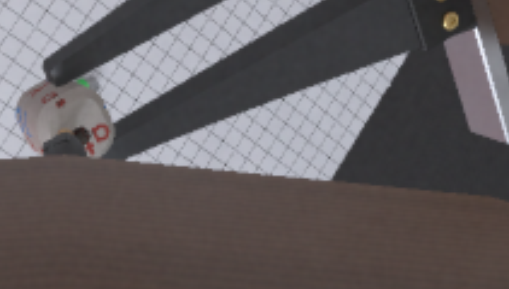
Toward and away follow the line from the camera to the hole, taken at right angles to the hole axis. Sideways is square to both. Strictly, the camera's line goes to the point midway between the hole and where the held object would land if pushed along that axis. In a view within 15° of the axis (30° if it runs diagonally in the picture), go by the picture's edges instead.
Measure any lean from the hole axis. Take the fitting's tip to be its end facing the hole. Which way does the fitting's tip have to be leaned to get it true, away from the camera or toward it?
Toward
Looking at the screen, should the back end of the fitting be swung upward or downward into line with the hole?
upward
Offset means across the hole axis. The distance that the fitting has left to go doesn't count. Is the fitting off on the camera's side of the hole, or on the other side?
the camera's side
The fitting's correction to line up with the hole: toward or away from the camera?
Away
